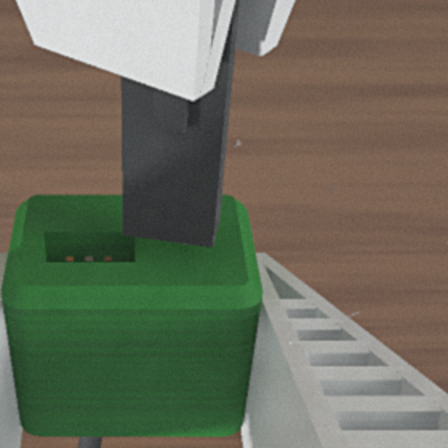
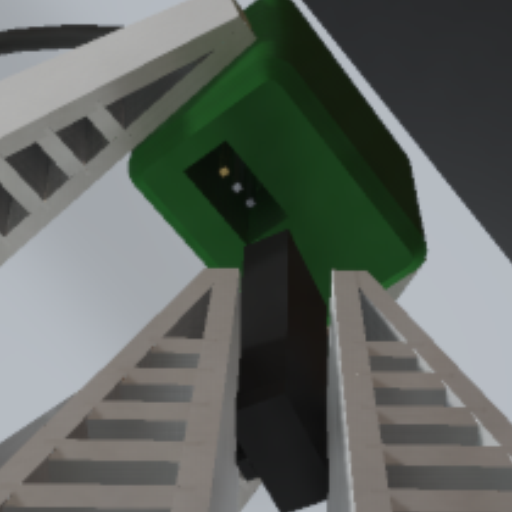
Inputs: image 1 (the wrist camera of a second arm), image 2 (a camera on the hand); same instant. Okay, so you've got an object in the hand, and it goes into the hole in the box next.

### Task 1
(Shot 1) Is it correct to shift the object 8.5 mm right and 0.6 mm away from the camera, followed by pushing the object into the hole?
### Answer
Not yet. That move goes the wrong way. Roll the object 13 deg counterclockwise, as seen from its tail end. Move the object 8.5 mm left and 0.6 mm away from the camera. Then push it straight in.
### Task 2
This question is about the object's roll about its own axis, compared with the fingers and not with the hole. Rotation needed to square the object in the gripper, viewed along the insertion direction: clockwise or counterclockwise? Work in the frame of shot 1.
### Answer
Clockwise
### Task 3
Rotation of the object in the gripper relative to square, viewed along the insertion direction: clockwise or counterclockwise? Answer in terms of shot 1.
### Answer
Counterclockwise
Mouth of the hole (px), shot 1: [88, 247]
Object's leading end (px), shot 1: [171, 229]
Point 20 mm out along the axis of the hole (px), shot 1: [79, 62]
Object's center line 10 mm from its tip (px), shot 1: [175, 142]
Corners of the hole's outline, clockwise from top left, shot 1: [43, 232], [134, 232], [135, 262], [39, 262]
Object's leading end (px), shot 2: [286, 274]
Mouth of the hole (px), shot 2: [236, 194]
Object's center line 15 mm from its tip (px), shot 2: [284, 360]
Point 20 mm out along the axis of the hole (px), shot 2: [226, 301]
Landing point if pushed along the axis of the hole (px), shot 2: [286, 261]
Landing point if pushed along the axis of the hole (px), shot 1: [170, 250]
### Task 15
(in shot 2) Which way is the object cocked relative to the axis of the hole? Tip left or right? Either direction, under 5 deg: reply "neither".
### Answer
neither
